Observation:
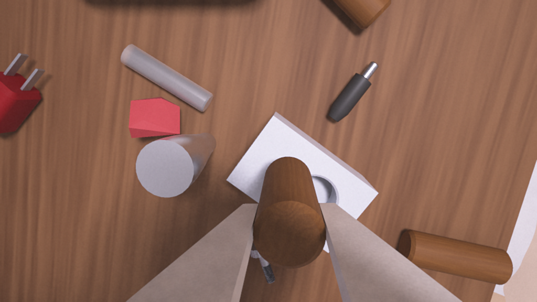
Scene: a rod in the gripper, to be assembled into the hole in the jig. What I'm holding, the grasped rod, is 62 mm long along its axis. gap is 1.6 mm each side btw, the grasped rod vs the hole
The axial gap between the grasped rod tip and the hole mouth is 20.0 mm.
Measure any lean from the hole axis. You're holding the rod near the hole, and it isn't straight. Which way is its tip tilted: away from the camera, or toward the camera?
toward
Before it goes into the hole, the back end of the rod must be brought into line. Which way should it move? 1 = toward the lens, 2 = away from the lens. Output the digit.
1
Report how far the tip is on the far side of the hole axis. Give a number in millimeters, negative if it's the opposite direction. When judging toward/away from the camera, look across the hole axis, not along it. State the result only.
-18.6
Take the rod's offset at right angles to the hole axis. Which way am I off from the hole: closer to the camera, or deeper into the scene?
Closer to the camera.
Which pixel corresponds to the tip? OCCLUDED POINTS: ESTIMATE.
(287, 178)
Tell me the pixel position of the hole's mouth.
(313, 199)
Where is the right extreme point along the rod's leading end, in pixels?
(306, 175)
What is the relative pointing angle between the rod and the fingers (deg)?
3
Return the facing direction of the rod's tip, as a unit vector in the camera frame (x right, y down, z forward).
[0.05, -0.21, 0.98]
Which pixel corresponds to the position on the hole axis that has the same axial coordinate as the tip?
(316, 212)
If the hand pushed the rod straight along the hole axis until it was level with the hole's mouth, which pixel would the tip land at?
(287, 168)
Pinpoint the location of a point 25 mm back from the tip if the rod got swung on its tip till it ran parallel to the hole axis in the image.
(288, 193)
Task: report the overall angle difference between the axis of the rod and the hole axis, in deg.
2
